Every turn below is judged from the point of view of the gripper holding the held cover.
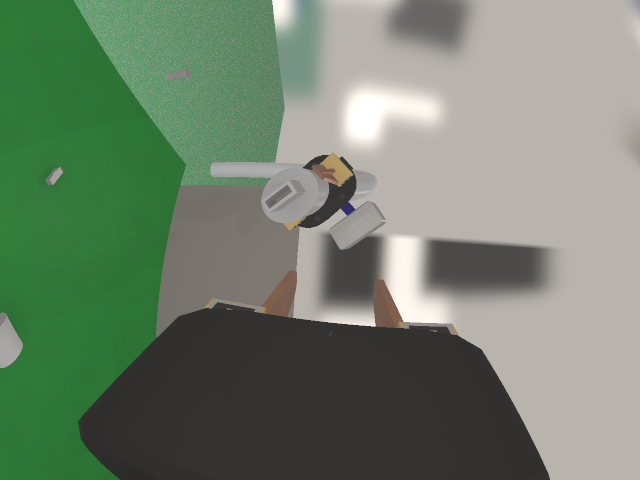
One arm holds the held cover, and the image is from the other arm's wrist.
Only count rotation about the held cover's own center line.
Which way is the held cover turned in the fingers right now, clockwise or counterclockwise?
Counterclockwise
